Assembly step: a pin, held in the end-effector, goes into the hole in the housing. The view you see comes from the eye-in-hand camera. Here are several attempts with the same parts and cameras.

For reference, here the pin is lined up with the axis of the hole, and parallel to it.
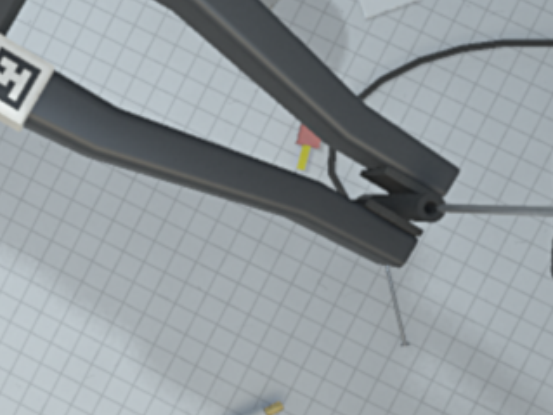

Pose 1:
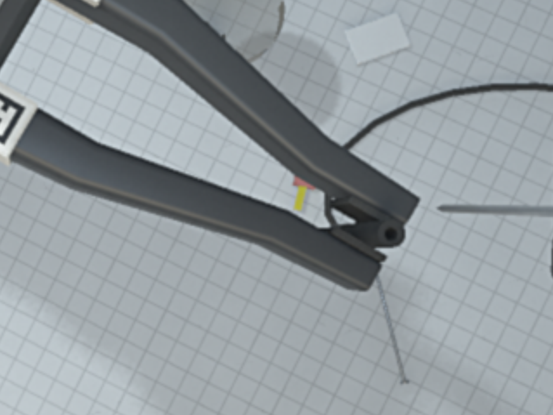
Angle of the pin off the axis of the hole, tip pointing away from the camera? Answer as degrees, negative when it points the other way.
-1.2
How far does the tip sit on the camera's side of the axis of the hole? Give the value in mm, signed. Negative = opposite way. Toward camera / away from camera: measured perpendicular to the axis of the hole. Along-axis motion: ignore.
-4
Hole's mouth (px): (392, 234)
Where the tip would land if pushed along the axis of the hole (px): (407, 210)
